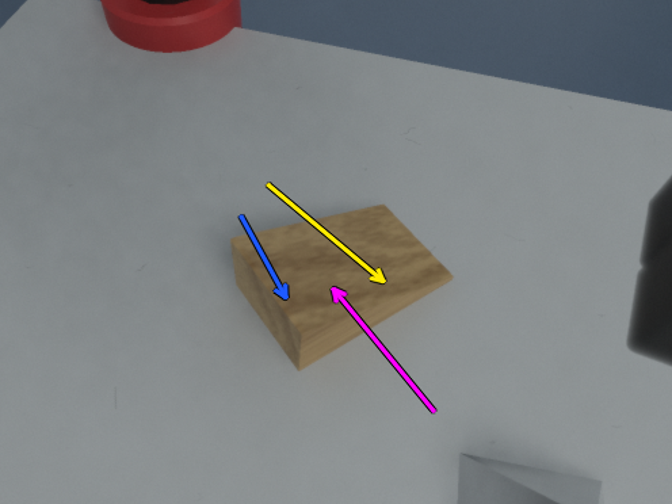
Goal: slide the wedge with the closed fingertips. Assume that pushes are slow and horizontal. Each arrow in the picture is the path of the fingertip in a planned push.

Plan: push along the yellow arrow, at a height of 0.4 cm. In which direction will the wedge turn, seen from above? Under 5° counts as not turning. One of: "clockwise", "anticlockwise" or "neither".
clockwise
